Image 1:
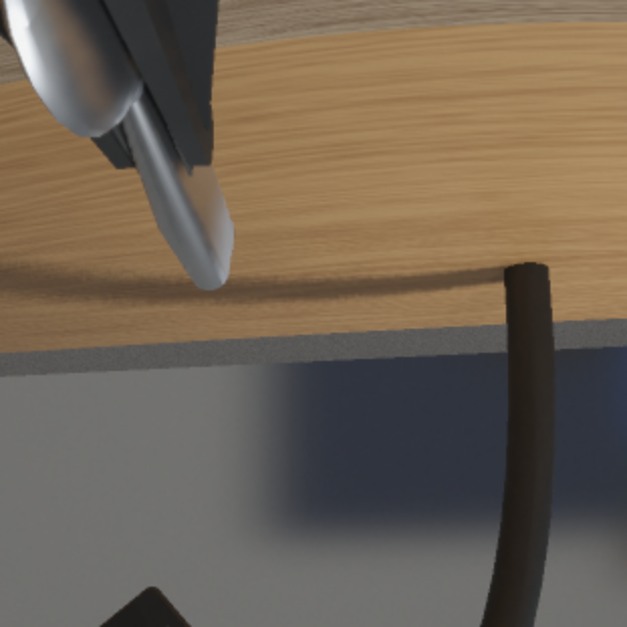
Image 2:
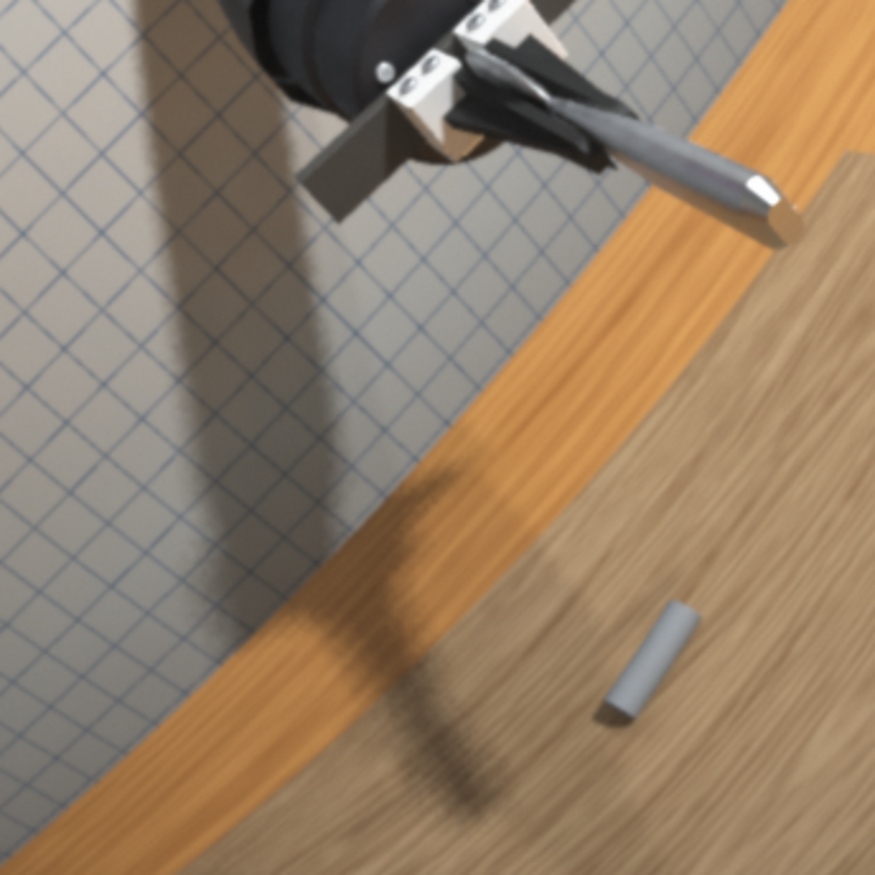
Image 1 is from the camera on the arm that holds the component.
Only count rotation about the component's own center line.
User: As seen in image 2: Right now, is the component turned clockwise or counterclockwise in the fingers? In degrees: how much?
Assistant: 7.5° counterclockwise
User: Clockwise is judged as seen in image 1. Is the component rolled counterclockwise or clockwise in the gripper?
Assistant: clockwise
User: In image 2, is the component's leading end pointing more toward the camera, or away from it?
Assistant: toward
